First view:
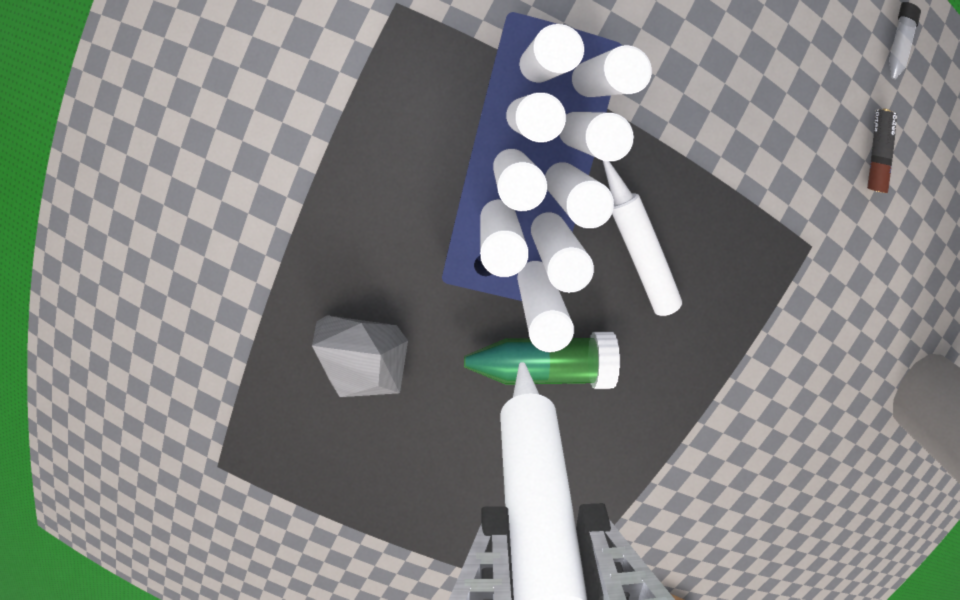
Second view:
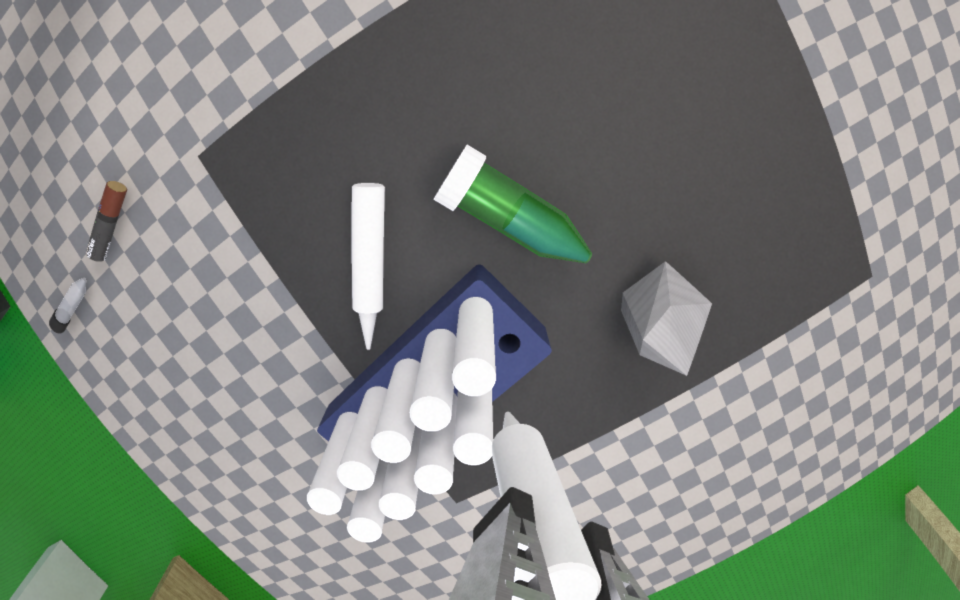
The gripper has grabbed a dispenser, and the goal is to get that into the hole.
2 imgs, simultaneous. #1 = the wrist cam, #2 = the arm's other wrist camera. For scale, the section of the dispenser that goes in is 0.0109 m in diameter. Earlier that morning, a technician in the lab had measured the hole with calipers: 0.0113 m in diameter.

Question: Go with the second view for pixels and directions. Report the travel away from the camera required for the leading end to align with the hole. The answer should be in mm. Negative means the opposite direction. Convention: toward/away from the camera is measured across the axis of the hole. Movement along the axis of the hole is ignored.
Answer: 14.3
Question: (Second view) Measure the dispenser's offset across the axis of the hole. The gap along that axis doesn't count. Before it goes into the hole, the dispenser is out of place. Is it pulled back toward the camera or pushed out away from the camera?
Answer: Pulled back
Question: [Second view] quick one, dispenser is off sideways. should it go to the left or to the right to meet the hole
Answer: to the right
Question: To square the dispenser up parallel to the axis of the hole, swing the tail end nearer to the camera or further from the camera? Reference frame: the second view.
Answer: further
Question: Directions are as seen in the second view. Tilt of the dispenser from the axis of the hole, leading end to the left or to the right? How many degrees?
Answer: 5.6 deg left
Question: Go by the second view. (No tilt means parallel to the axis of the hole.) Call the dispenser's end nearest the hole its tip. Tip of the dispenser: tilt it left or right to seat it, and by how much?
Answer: Right by 5.6°
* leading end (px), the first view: (522, 364)
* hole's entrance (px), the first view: (485, 265)
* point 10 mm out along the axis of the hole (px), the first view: (485, 271)
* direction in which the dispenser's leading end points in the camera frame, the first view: [-0.01, -0.50, 0.87]
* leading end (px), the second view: (507, 414)
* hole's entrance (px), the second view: (509, 343)
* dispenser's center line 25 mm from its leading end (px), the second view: (517, 447)
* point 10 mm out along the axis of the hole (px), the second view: (510, 352)
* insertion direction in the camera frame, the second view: [0.00, -0.36, 0.93]
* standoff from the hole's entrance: 86.6 mm
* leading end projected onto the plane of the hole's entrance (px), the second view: (500, 318)
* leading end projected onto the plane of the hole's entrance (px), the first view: (509, 283)
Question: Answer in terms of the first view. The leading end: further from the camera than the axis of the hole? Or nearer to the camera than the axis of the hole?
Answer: further
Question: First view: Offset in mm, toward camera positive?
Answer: -10.4 mm
